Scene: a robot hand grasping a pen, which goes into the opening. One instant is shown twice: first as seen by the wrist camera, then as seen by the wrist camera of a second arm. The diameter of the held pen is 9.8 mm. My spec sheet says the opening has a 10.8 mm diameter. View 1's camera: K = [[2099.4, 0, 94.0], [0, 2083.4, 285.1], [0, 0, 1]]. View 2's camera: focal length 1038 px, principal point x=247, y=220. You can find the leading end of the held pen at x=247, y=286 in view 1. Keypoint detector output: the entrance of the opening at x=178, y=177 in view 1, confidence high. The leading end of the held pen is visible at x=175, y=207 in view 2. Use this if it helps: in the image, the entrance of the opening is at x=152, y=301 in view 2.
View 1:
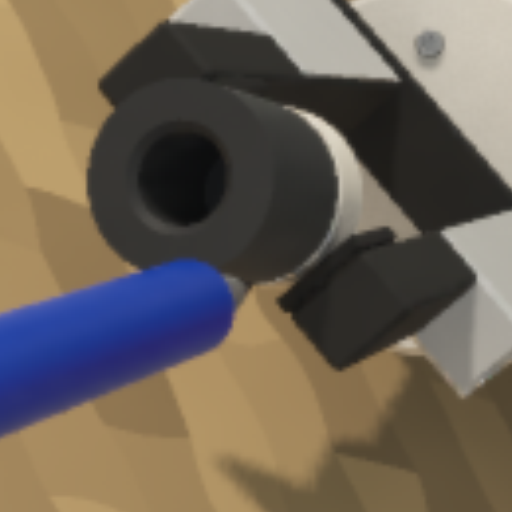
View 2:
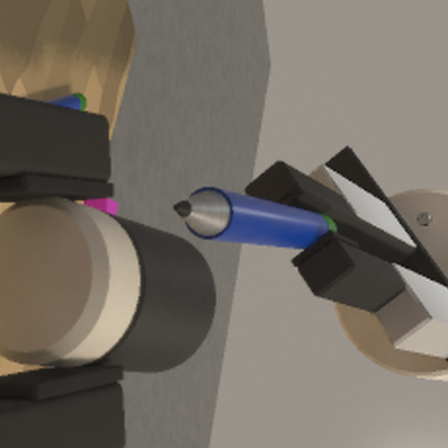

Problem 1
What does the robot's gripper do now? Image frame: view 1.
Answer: Swing the pen's rear end 9° up in the image, pivoting on its leading end. Shift the pen 10.7 mm up in the image and 12.8 mm farther from the camera. Then guide it straight in.
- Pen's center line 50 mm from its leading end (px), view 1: x=35, y=362
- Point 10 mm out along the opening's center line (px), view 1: x=142, y=170
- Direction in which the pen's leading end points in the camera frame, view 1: [0.43, -0.13, 0.90]
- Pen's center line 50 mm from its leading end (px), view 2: x=261, y=222
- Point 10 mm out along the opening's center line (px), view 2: x=181, y=307
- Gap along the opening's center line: 6.7 mm
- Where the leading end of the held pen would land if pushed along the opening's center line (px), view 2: x=156, y=200
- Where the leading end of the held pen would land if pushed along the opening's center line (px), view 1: x=269, y=288
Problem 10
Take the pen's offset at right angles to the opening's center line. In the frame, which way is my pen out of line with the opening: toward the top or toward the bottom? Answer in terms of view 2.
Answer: top
